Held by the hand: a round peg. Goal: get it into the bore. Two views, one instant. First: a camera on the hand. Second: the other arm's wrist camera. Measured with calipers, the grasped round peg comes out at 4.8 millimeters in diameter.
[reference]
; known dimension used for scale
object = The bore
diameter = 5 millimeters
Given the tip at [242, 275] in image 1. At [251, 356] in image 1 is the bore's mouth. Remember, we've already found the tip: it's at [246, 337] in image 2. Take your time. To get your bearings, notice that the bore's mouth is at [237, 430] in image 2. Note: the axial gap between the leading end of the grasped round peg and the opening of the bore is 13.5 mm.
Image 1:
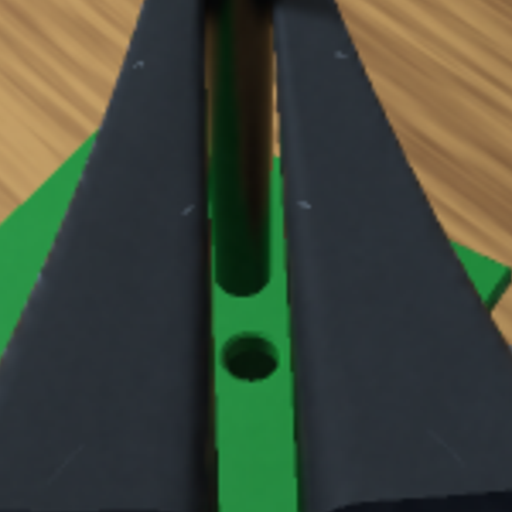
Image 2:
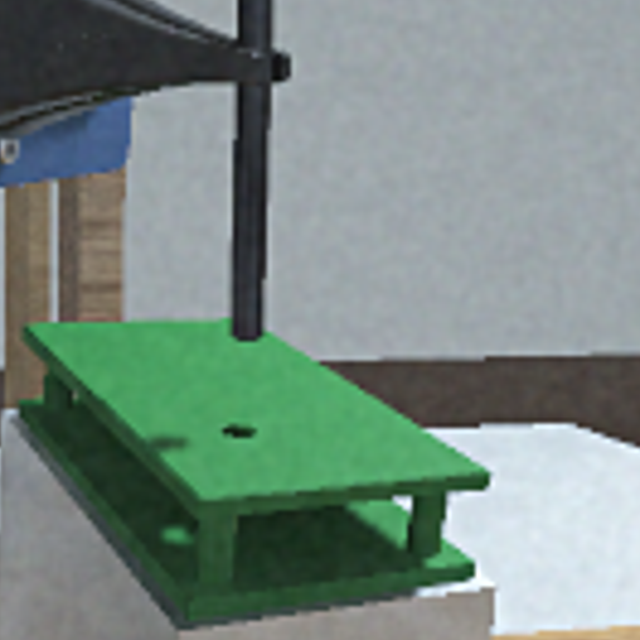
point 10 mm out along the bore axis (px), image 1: [249, 294]
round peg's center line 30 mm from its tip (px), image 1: [239, 55]
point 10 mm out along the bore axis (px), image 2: [244, 363]
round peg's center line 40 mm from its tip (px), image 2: [254, 40]
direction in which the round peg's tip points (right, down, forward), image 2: [-0.03, 0.96, 0.29]
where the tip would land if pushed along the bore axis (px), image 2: [237, 428]
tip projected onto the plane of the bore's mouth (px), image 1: [246, 359]
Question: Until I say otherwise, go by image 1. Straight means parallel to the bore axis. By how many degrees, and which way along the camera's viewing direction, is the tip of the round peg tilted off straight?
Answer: 4° away from the camera
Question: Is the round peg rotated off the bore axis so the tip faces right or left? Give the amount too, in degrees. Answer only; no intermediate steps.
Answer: left, 1°
